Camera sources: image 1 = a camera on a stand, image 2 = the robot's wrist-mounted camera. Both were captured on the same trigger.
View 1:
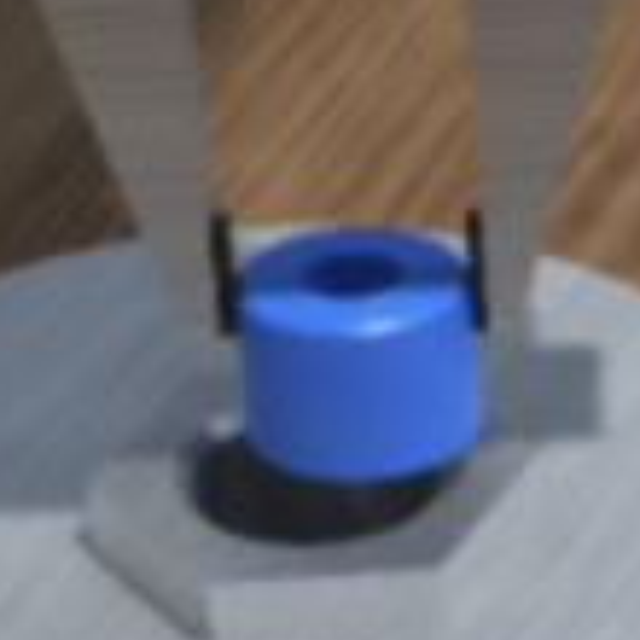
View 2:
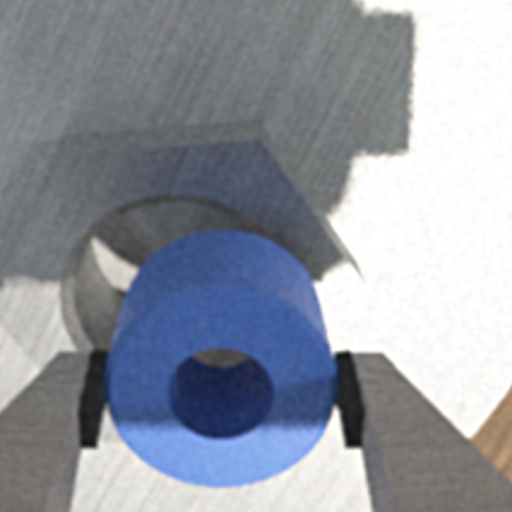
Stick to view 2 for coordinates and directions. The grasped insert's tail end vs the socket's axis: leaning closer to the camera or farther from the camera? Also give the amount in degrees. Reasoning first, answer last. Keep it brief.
Leading end at (222, 325)
10 mm back along its center line: (221, 358)
If it were straight, that would be at (222, 363)
The difference has a component of 5.2 px closer to the camera
At about 6.68 px/mm, that's 5.2 / 6.68 = 0.8 mm
Its tail end leans asin(0.8 / 10) = 5° that way, so its leading end points farther from the camera
Final answer: 5 degrees closer
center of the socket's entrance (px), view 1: (313, 468)
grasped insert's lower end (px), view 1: (364, 424)
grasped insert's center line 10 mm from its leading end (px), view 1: (357, 349)
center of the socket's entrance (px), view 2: (176, 304)
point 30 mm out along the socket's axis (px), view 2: (165, 425)
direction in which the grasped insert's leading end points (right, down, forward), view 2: [0.01, -0.22, 0.98]
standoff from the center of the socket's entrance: 6.2 mm
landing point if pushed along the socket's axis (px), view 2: (222, 304)
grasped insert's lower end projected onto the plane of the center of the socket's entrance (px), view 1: (368, 467)

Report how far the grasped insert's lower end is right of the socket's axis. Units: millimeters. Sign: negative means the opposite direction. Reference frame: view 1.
6.5
